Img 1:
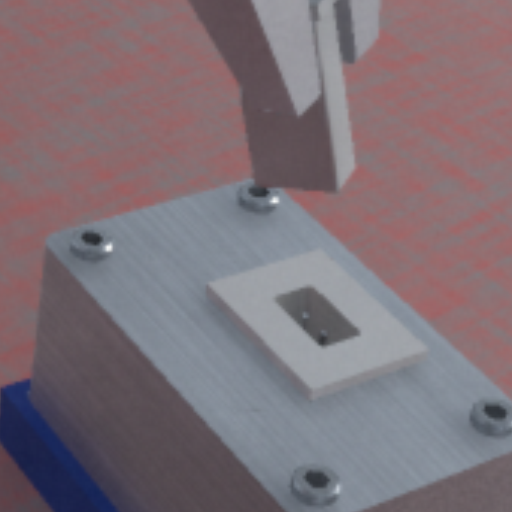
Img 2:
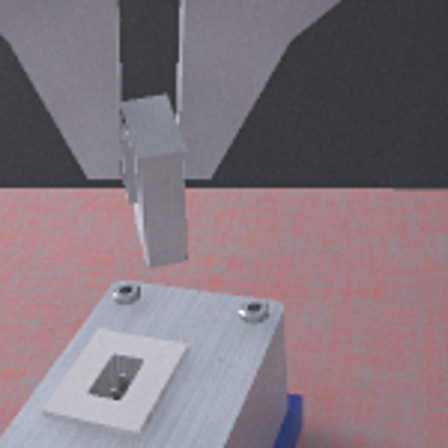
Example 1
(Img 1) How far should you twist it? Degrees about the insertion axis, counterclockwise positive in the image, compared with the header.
-33
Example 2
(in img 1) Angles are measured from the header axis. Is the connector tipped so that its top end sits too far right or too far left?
left
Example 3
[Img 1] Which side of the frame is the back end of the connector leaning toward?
Left
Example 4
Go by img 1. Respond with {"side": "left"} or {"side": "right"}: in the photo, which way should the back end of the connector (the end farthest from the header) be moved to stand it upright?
{"side": "right"}
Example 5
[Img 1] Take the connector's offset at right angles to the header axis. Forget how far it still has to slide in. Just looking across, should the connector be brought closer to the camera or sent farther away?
farther away
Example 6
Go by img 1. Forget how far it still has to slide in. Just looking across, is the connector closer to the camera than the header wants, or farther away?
closer
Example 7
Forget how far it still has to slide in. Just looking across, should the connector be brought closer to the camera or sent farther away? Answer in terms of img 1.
farther away
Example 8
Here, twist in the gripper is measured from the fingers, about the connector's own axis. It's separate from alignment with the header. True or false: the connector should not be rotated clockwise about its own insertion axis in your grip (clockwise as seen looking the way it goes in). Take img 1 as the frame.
False
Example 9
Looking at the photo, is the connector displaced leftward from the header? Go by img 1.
Yes
